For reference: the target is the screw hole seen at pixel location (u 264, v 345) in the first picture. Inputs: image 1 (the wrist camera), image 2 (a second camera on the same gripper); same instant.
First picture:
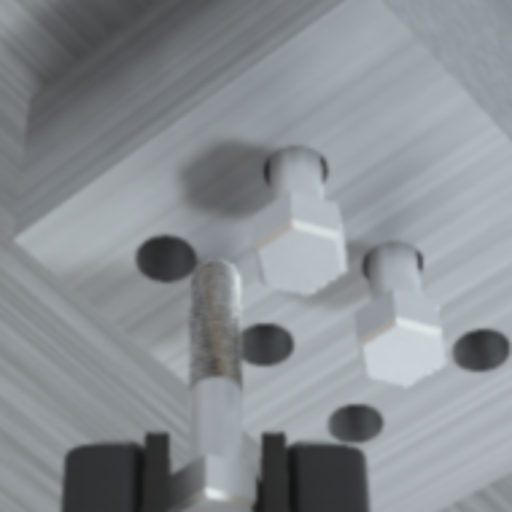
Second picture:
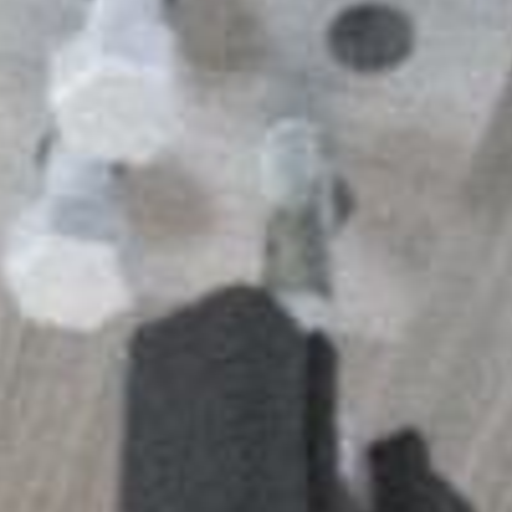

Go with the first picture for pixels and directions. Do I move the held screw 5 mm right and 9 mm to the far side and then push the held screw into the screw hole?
Yes. It's already straight, so go ahead.
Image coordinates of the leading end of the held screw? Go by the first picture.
(215, 277)
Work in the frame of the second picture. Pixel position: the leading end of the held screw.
(299, 146)
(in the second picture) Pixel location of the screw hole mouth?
(372, 38)
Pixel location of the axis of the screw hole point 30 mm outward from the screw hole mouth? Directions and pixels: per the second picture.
(380, 364)
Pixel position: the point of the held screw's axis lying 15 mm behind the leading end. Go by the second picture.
(298, 299)
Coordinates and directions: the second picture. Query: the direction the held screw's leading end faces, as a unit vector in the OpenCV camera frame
[0.00, -0.71, 0.70]
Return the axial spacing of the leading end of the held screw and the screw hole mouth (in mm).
0 mm
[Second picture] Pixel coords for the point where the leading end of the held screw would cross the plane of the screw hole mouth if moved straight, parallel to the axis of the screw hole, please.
(299, 145)
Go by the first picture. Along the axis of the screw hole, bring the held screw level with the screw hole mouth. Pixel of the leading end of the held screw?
(215, 276)
